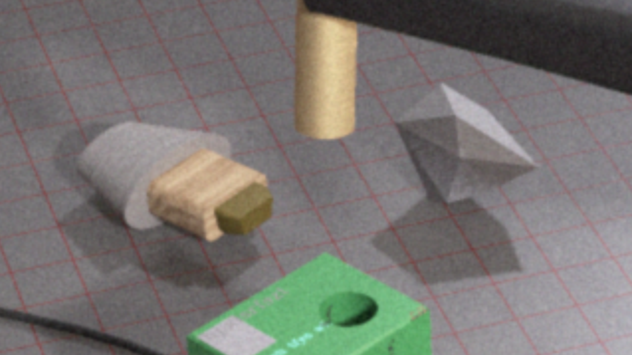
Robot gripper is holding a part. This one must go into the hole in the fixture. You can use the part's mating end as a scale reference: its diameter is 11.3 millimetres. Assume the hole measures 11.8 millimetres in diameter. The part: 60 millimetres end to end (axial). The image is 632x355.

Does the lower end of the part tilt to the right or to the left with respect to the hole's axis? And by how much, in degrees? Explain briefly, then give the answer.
Lower end at (324, 126)
20 mm back along its center line: (326, 27)
If it were straight, that would be at (318, 34)
The difference has a component of 7.7 px to the right
At about 5.42 px/mm, that's 7.7 / 5.42 = 1.4 mm
Its top leans asin(1.4 / 20) = 4° that way, so its lower end points to the left
Final answer: 4° left

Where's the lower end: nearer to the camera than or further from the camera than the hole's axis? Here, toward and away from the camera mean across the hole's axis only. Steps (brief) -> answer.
Lower end at (324, 126), hole at (348, 309)
Gap along the axis ≈ 41.8 mm
Pushed straight in, it lands at (334, 306)
Its miss has a component of 3.9 px further from the camera
Scale that way ≈ 2.98 px/mm
Offset = 3.9 / 2.98 = 1.3 mm
Final answer: Further

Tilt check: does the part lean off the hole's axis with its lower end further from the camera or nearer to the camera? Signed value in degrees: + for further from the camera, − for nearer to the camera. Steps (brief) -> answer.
If it were straight, the part would be seen about 58° from end-on
It's seen about 67° from end-on
Its top leans 67 - 58 = 9° further from the camera, so its lower end points nearer to the camera
Final answer: -9
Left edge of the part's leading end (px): (294, 126)
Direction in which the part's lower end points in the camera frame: [-0.05, 0.88, 0.47]
